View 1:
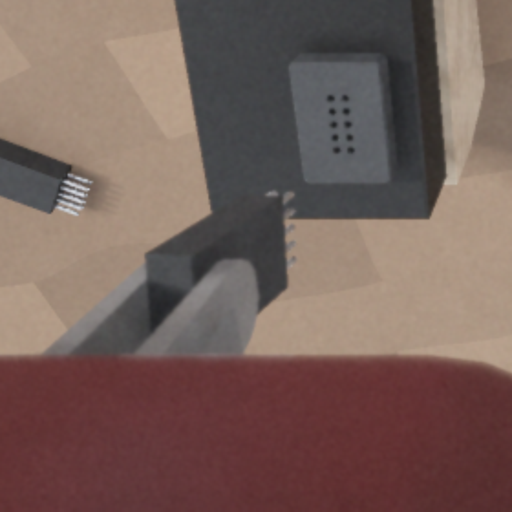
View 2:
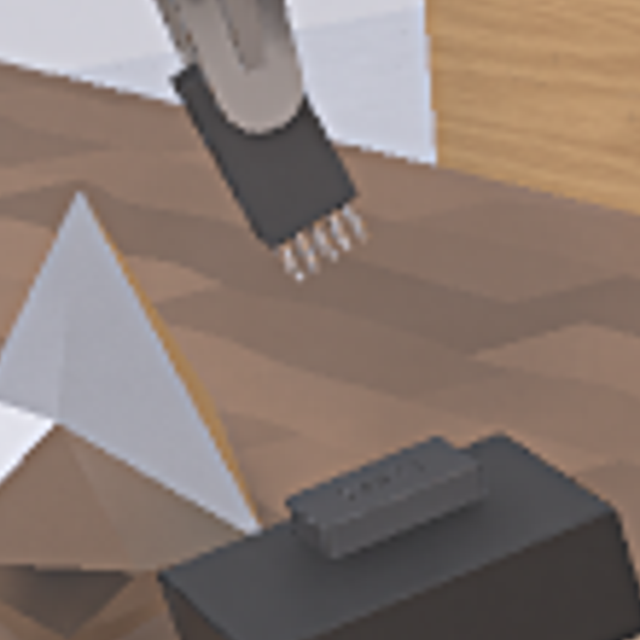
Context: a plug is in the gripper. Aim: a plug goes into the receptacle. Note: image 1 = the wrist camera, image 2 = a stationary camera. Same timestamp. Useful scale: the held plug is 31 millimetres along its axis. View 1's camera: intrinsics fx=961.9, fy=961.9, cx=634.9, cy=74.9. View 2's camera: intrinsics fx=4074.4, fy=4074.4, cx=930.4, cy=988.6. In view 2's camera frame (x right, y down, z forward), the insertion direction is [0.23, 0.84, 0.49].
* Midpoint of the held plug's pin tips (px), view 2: (329, 256)
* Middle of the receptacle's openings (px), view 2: (380, 479)
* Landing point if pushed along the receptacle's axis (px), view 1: (343, 140)
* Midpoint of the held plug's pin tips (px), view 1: (284, 227)
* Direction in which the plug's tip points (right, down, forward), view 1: [0.07, -0.17, 0.98]
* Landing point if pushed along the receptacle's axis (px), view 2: (400, 471)

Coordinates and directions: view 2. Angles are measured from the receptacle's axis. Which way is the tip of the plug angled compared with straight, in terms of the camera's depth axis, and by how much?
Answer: Away from the camera, 7°

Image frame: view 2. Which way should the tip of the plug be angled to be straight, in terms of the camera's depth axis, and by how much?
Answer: Toward the camera, 7°
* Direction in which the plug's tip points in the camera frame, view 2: [0.36, 0.72, 0.59]
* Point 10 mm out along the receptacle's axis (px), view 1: (324, 148)
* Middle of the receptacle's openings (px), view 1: (340, 125)
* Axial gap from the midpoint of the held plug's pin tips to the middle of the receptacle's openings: 31.5 mm

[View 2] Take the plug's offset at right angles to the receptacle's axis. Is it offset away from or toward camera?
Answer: Away

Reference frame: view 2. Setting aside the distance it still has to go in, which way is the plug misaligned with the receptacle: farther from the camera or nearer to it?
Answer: Farther

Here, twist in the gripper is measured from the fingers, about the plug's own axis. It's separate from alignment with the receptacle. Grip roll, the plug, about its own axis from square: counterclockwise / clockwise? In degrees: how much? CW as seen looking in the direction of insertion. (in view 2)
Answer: 0 degrees

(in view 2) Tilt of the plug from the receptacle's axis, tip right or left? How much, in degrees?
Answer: Right, 10 degrees

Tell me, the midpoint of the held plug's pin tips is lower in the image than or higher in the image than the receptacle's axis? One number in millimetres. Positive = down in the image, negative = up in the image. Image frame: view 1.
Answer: +3.0

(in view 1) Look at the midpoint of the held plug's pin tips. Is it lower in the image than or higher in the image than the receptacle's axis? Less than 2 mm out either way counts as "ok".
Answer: Lower
